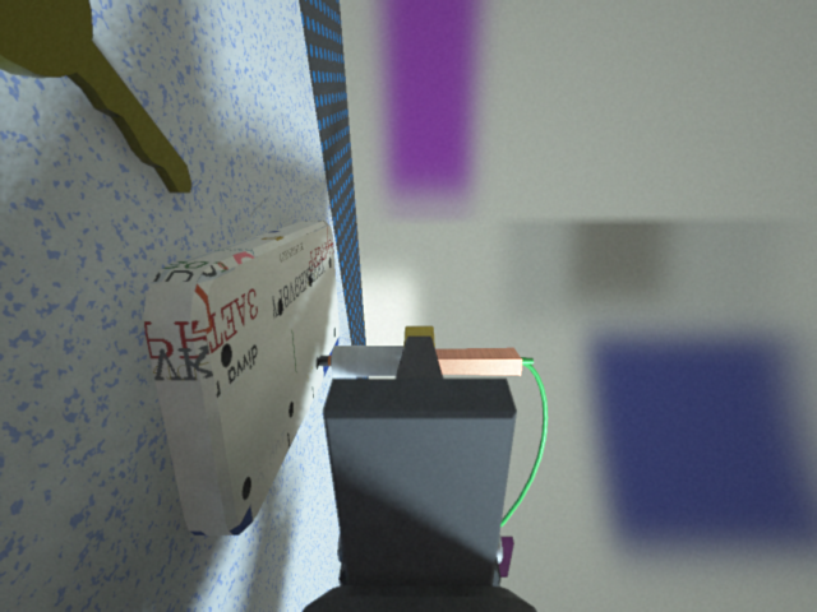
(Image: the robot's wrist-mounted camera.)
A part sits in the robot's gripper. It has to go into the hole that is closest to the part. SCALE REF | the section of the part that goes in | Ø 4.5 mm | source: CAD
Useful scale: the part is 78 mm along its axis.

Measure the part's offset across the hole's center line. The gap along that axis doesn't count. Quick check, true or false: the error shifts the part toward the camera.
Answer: False
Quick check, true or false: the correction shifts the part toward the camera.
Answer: True
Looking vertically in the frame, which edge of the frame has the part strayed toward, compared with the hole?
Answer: The top edge
